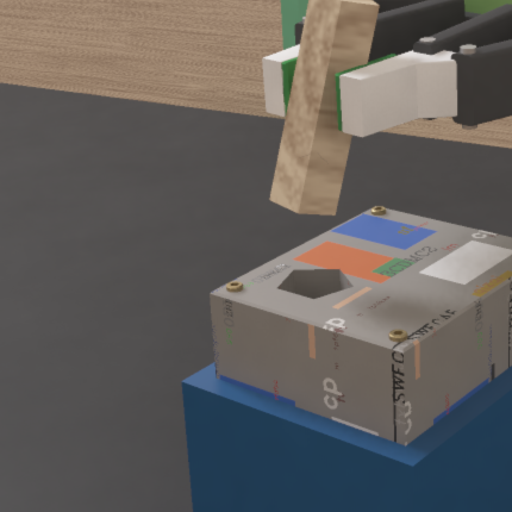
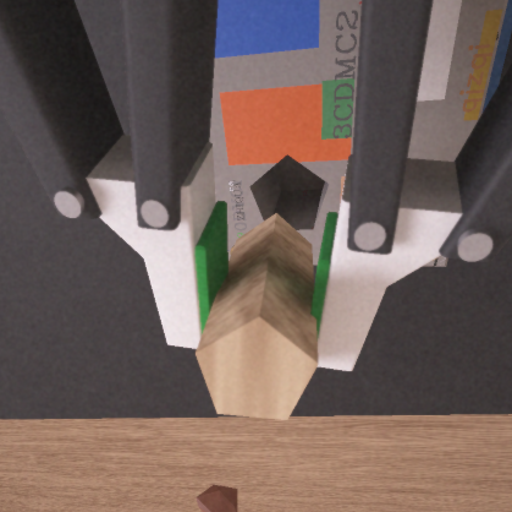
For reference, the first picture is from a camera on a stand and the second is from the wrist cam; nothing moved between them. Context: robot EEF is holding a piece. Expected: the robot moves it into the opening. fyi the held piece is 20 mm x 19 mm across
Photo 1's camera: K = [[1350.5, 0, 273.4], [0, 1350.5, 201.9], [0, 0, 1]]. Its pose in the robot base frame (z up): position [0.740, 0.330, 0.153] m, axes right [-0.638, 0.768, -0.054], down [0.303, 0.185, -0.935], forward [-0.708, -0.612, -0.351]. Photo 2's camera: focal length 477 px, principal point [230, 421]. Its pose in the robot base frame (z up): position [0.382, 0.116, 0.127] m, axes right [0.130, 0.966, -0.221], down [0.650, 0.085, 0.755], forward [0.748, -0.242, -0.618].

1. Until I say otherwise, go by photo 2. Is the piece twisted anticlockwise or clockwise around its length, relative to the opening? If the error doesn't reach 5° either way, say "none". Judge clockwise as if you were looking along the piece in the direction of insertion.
Clockwise
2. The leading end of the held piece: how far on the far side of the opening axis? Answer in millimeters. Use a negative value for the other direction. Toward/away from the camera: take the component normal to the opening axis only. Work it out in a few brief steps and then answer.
Photo 2: leading end at [273, 254], opening at [289, 198]
Photo 1: leading end at [304, 205], opening at [315, 282]
Let g be the gap along the axis, d the offset away from photo 2's camera, and s the offset to the right in photo 2
s ≈ 0.4 mm
In photo 2 it looks 14.1 mm out along the axis: 0.44 g + 0.9 d = 14.1
In photo 1 it looks 23.0 mm out along the axis: 0.91 g - 0.21 d - 0.35 s = 23.0
Solving: g = 26.1 mm, d = 2.9 mm
Answer: 2.9
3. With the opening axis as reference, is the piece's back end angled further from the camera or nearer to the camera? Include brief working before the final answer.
If it were straight, the piece would be seen about 32° from end-on
It's seen about 18° from end-on
Its back end leans 32 - 18 = 14° nearer to the camera, so its leading end points further from the camera
Answer: Nearer
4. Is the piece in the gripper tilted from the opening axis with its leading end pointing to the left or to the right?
Left
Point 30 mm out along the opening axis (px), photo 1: [311, 190]
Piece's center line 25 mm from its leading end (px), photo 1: [320, 124]
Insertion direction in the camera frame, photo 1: [0.05, 0.93, 0.35]
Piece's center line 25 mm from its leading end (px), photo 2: [267, 289]
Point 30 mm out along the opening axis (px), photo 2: [272, 252]
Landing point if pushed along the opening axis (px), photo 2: [287, 208]
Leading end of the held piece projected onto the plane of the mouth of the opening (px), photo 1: [307, 285]
